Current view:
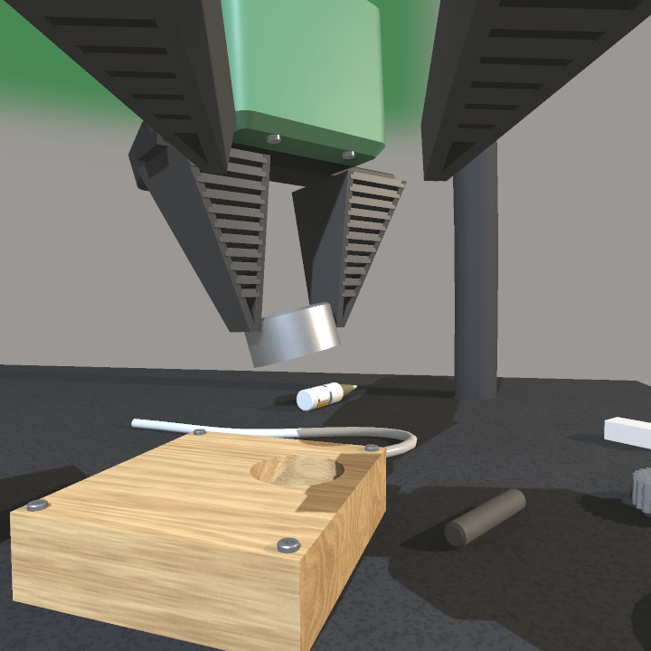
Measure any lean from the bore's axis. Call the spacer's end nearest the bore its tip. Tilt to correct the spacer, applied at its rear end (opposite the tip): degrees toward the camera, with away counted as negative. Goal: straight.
4°

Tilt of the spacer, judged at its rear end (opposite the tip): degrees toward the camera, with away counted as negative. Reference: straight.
-4°

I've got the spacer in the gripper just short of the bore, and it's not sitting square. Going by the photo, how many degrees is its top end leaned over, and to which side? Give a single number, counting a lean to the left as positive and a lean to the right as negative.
15°

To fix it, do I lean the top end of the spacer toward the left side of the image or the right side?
Right side

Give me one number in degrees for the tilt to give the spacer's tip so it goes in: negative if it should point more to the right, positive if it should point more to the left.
+15°
